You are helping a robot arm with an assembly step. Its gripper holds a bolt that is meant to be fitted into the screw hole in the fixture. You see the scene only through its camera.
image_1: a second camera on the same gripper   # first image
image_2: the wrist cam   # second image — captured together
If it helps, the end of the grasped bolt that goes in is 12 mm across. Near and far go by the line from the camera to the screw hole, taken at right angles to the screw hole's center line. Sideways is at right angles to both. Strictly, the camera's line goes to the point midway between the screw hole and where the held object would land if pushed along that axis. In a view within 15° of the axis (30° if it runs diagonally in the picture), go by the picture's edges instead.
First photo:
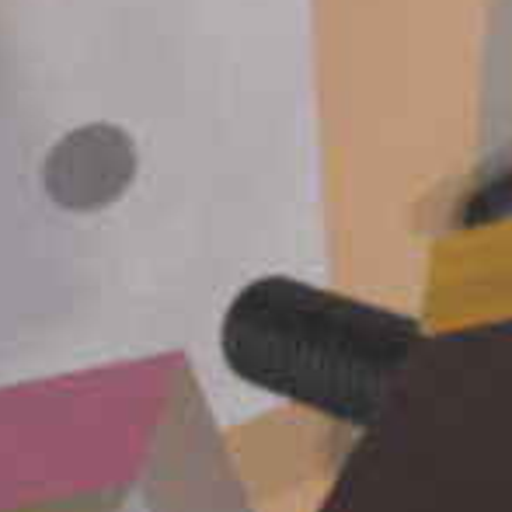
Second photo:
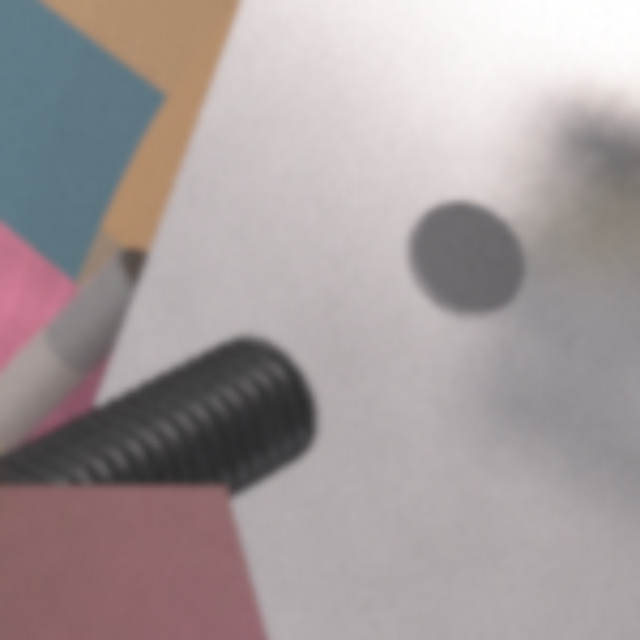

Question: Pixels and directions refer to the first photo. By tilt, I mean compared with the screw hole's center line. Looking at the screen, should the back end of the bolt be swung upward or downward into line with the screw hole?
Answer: downward
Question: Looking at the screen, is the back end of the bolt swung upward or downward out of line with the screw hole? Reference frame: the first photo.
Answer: upward
